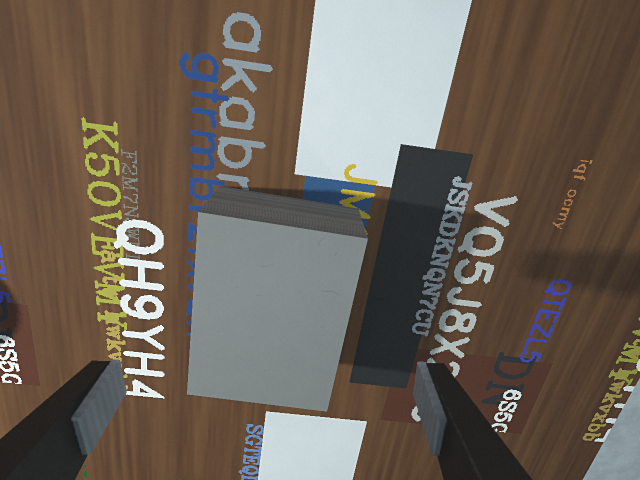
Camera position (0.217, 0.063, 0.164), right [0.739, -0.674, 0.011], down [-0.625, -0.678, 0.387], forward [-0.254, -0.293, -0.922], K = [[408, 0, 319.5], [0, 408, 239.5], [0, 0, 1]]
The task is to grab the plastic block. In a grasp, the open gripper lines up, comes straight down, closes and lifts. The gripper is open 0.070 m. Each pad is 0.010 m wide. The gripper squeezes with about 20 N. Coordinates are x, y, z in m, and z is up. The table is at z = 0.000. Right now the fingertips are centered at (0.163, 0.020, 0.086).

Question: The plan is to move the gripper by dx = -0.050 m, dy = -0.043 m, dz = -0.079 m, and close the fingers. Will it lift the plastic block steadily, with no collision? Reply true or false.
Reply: false

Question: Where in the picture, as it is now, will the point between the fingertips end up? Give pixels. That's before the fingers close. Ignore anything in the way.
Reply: (276, 369)
